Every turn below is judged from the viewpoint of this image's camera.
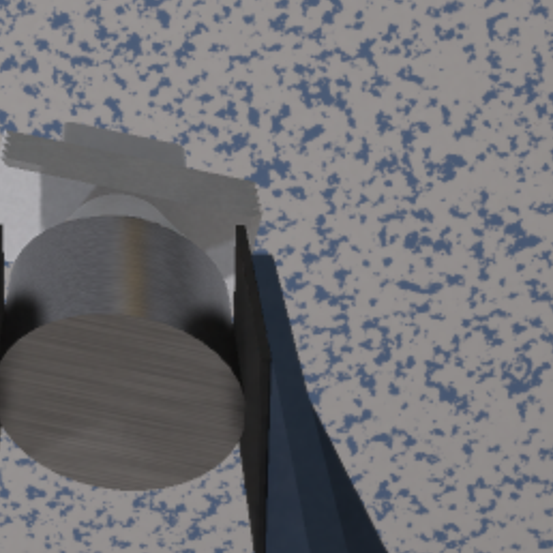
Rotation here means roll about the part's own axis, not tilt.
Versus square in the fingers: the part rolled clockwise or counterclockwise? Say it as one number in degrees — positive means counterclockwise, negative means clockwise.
-12
